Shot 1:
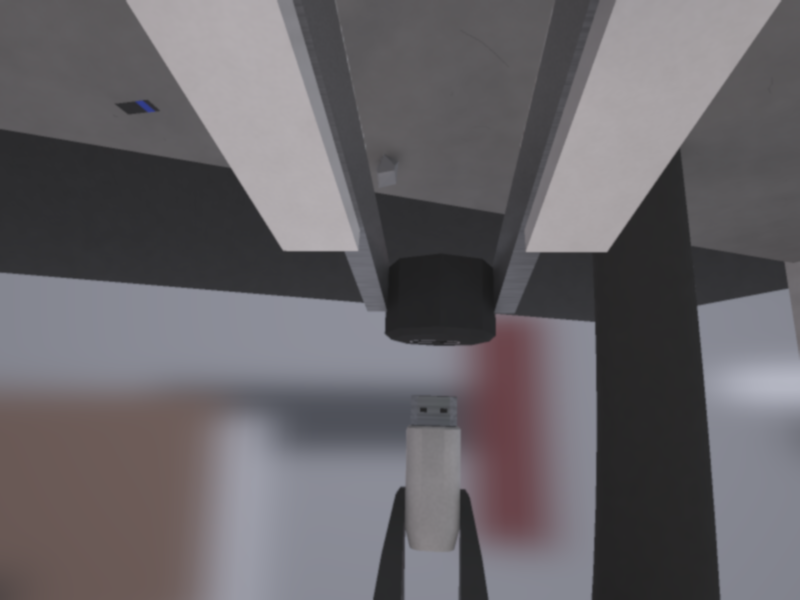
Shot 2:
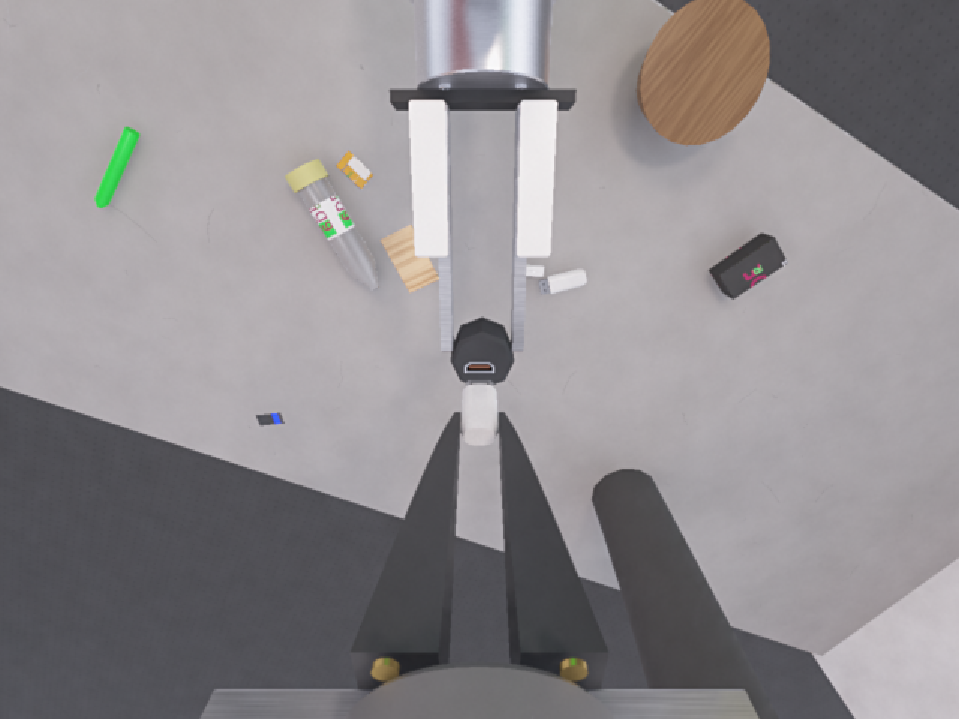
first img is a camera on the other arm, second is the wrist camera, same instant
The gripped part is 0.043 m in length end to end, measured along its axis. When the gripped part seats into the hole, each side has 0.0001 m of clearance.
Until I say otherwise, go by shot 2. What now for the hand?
It's lined up and straight, so slide it straight in.
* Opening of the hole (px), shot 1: (434, 341)
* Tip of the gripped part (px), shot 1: (433, 395)
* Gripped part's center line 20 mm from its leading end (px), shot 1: (433, 463)
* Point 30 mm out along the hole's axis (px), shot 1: (433, 440)
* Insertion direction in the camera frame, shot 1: [0.03, -0.98, 0.20]
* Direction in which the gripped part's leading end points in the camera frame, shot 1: [0.03, -0.98, 0.20]
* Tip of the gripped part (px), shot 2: (479, 383)
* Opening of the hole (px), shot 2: (479, 368)
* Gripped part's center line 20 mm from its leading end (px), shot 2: (479, 405)
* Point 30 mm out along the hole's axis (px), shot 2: (479, 398)
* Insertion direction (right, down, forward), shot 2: [0.00, -0.45, 0.89]
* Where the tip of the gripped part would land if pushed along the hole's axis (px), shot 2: (479, 368)
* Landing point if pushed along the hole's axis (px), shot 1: (434, 341)

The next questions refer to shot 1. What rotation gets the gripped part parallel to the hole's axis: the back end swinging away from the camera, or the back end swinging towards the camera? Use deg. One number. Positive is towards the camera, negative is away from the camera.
0
